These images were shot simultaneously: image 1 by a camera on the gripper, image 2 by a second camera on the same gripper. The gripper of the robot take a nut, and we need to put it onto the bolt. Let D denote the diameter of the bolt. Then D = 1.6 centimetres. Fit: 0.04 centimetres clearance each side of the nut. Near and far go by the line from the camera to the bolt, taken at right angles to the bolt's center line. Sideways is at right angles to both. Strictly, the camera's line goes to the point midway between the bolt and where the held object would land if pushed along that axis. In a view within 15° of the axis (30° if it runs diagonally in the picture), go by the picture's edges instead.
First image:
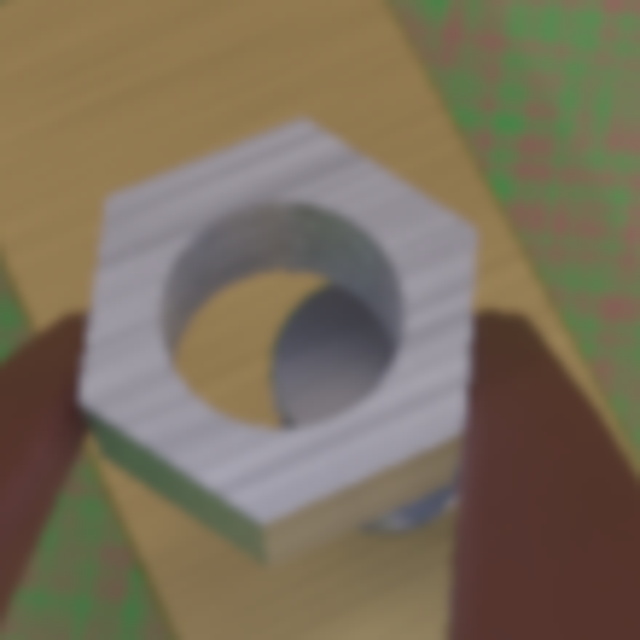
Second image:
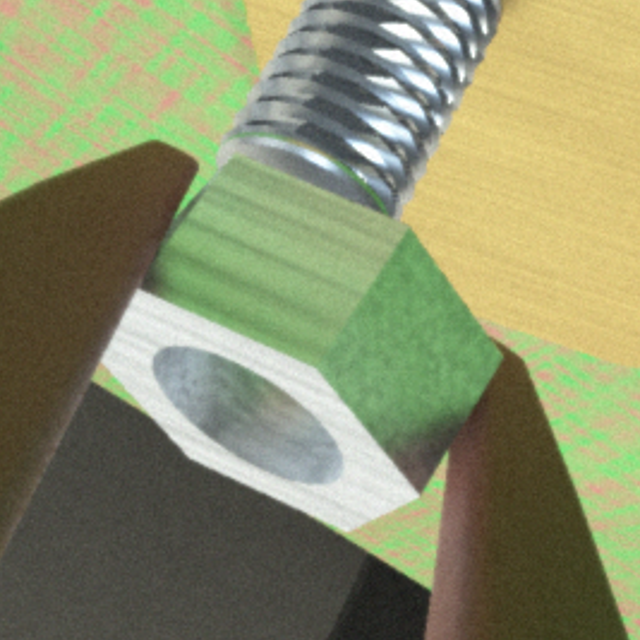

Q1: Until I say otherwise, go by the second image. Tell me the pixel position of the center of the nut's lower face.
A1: (338, 282)

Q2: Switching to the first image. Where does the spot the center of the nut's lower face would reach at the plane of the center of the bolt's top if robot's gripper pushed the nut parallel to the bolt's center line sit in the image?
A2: (295, 399)

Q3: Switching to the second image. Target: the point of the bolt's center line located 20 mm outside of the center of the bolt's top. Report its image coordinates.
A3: (186, 407)

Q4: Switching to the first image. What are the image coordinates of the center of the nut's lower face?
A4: (287, 375)

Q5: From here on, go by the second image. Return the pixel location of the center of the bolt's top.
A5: (299, 202)

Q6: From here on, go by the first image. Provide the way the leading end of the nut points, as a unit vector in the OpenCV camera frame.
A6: [-0.12, 0.33, 0.94]

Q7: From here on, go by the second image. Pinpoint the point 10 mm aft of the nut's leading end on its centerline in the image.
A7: (272, 380)

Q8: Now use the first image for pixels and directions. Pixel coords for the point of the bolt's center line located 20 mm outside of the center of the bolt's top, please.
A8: (344, 270)

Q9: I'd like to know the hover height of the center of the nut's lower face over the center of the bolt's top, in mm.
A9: 5.8

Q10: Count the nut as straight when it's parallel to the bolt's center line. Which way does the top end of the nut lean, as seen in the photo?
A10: Right

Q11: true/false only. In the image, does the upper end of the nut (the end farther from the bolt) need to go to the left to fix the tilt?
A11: true

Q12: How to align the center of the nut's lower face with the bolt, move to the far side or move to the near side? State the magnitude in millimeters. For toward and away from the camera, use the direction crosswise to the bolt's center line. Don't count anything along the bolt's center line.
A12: 1.2 mm to the far side

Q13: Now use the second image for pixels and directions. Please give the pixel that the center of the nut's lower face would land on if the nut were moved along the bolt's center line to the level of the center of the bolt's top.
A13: (369, 224)

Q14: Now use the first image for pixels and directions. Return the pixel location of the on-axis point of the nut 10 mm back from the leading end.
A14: (284, 330)

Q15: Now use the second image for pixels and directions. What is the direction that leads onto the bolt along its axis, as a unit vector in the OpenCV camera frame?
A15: [0.36, -0.80, 0.49]

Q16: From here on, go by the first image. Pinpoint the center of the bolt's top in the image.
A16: (367, 362)
